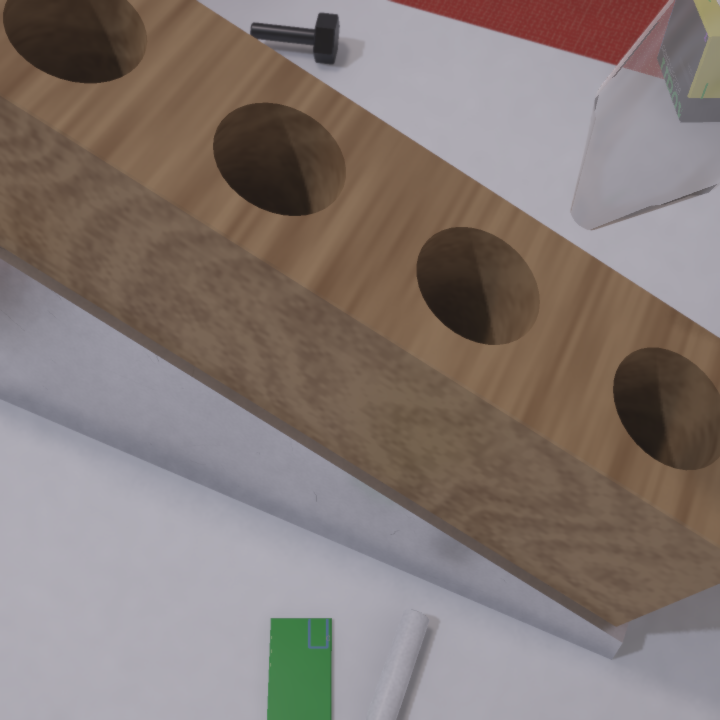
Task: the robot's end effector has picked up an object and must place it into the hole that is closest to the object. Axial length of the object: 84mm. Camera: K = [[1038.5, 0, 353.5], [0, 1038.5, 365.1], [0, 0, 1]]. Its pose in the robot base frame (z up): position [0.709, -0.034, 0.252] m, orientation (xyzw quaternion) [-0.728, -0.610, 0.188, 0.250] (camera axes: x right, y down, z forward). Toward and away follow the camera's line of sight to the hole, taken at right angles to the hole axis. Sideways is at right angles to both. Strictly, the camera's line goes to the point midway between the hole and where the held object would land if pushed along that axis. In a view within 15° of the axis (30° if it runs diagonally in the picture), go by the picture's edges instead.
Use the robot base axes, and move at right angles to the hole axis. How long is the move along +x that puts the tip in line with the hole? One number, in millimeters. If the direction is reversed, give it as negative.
-4
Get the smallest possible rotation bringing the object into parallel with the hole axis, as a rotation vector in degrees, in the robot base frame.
[2, 3, -1]
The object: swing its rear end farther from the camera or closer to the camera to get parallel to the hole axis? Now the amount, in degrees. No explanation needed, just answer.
3 deg closer
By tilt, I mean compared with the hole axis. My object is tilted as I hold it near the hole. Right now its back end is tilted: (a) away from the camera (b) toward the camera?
a
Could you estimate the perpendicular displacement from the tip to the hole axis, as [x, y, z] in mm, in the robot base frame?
[-3.9, -4.9, 2.2]
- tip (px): (585, 216)
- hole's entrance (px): (479, 284)
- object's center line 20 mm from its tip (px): (649, 145)
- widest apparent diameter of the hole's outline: 136 px
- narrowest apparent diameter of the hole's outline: 102 px
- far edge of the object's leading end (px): (592, 207)
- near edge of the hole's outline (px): (442, 323)
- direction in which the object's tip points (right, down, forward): [-0.37, 0.48, 0.80]
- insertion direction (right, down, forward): [-0.34, 0.44, 0.83]
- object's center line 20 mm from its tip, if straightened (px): (647, 149)
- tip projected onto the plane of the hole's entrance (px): (504, 302)
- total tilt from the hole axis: 4 deg
